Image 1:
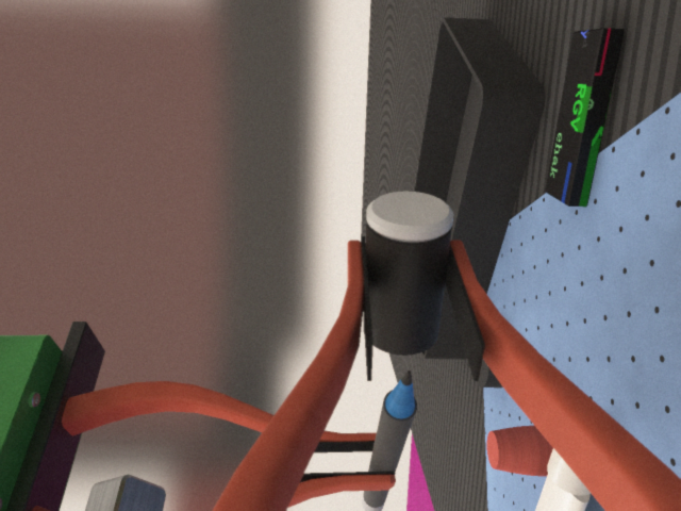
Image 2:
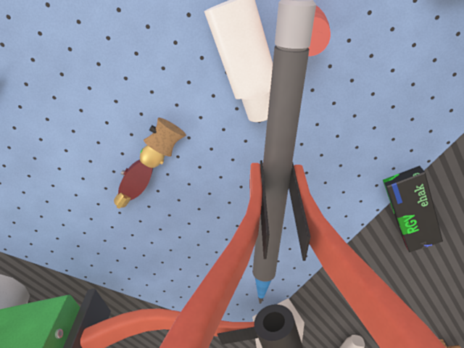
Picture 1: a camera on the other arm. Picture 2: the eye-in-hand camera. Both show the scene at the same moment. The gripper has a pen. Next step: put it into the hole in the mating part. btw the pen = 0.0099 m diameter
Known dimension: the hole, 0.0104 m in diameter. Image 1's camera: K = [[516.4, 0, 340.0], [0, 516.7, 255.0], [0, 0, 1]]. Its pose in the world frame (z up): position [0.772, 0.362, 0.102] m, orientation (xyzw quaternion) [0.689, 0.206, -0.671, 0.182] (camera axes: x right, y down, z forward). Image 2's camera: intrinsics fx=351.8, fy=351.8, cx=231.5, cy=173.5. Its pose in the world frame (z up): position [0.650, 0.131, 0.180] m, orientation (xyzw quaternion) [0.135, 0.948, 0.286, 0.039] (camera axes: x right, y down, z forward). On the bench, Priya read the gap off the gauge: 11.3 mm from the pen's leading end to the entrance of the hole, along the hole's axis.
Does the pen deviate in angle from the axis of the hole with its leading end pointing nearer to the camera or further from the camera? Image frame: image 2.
Further
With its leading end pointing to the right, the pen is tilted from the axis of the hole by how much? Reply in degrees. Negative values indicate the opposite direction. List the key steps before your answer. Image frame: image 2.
Leading end at (260, 302)
50 mm back along its center line: (270, 217)
If it were straight, that would be at (229, 219)
The difference has a component of 39.5 px to the right
At about 2.63 px/mm, that's 39.5 / 2.63 = 15.0 mm
Its rear end leans asin(15.0 / 50) = 17° that way, so its leading end points to the left
Answer: -17
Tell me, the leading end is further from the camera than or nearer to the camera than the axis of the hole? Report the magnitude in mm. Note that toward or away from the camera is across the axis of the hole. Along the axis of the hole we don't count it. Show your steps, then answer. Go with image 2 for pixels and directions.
Image 2: leading end at (260, 302), hole at (273, 321)
Image 1: leading end at (409, 372), hole at (400, 329)
Let g be the gap along the axis, d the offset away from image 2's camera, and s the offset to the right in image 2
s ≈ -2.9 mm
In image 2 it looks 9.3 mm out along the axis: 0.6 g + 0.8 d + 0.01 s = 9.3
In image 1 it looks 10.7 mm out along the axis: 0.77 g + 0.04 d - 0.64 s = 10.7
Solving: g = 11.3 mm, d = 3.2 mm
Answer: 3.2 mm further
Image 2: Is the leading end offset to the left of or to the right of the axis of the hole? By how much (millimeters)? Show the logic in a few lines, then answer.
Leading end at (260, 302), hole at (273, 321)
Gap along the axis ≈ 11.3 mm
Pushed straight in, it lands at (265, 318)
Its miss has a component of 6.2 px to the left
Scale that way ≈ 2.15 px/mm
Offset = 6.2 / 2.15 = 2.9 mm
Answer: 2.9 mm left
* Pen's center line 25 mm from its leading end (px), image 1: (398, 411)
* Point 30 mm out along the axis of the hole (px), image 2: (258, 277)
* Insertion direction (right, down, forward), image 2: [0.28, 0.82, 0.50]
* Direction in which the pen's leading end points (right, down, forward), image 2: [-0.04, 0.84, 0.54]
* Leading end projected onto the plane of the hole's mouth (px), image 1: (412, 338)
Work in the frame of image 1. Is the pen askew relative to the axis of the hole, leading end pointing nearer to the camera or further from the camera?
Nearer
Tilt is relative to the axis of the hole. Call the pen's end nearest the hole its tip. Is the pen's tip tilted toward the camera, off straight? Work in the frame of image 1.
Yes.
